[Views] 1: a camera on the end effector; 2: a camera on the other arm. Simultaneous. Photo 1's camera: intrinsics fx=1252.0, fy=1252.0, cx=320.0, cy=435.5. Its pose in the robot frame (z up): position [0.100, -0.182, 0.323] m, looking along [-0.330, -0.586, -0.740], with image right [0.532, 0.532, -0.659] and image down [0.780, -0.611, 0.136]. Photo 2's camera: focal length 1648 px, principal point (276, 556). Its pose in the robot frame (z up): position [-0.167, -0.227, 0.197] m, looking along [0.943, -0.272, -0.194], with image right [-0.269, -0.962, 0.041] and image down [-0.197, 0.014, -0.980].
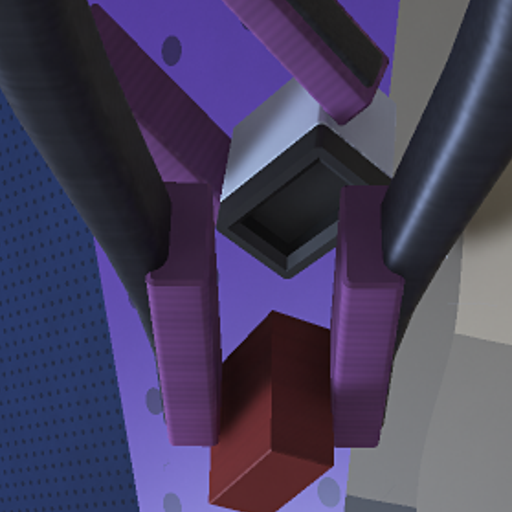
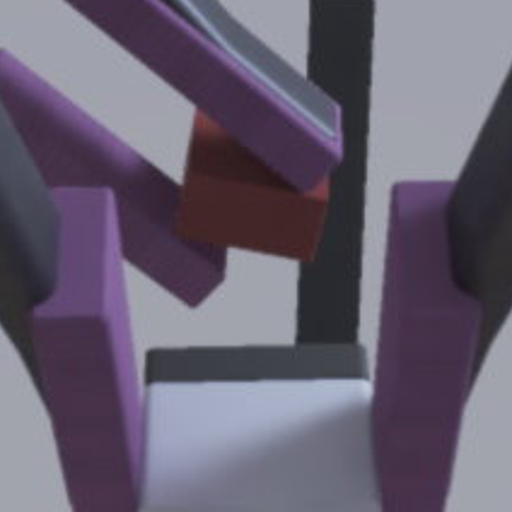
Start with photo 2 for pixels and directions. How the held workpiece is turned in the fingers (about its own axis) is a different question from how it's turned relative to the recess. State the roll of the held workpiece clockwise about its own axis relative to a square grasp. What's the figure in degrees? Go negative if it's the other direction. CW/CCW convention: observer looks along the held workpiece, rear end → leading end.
28.6

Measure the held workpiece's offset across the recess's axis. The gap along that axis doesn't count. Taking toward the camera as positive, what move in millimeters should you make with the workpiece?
-2.8 mm

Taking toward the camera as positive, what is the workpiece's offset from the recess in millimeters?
2.8 mm

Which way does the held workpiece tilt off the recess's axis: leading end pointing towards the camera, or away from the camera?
Towards

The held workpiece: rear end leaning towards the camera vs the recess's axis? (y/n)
No

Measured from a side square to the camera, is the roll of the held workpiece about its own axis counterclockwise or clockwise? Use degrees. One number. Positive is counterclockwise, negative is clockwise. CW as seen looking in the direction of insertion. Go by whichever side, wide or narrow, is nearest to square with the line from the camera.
8.4

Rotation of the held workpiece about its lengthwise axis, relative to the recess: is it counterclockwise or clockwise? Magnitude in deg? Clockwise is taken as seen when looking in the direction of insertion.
Counterclockwise, 12.8°

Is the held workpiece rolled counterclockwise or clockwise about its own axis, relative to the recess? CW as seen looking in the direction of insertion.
Counterclockwise

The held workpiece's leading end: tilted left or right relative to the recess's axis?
Left

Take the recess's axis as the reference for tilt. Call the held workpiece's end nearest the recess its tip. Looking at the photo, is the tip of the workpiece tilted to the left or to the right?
To the left.
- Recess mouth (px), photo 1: (302, 216)
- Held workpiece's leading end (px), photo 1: (271, 350)
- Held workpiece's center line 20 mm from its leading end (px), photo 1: (269, 479)
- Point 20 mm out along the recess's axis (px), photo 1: (290, 312)
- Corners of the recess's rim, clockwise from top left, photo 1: (239, 228), (319, 167), (366, 204), (286, 262)
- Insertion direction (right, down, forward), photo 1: [0.07, -0.79, 0.61]
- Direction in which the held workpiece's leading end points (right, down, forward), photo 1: [-0.01, -0.87, 0.49]
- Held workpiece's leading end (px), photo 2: (250, 218)
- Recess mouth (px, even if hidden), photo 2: (257, 399)
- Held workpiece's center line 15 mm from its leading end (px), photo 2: (254, 162)
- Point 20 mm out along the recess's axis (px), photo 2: (254, 284)
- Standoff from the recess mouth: 29.1 mm
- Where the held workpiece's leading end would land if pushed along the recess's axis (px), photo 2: (254, 380)
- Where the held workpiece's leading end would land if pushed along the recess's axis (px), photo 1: (289, 206)
